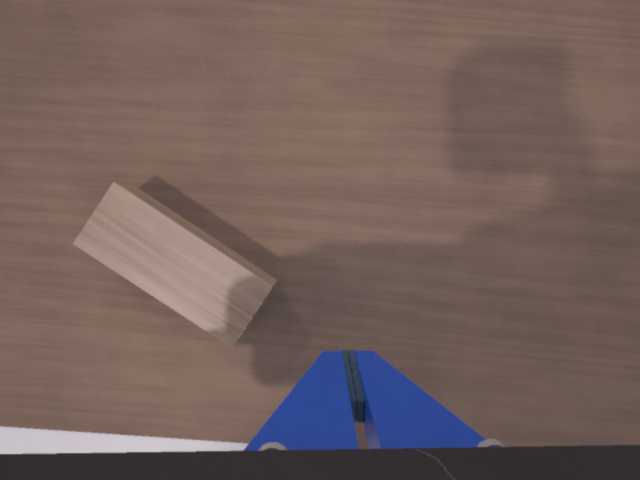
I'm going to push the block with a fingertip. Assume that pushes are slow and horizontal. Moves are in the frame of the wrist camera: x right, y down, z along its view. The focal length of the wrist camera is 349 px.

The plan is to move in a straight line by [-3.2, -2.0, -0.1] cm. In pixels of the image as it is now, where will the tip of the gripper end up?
[251, 298]

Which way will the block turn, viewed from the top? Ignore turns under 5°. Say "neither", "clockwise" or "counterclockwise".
neither

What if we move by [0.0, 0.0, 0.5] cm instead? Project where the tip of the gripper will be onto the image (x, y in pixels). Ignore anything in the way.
[346, 353]

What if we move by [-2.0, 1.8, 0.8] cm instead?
[289, 402]

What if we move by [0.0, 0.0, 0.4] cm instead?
[346, 354]
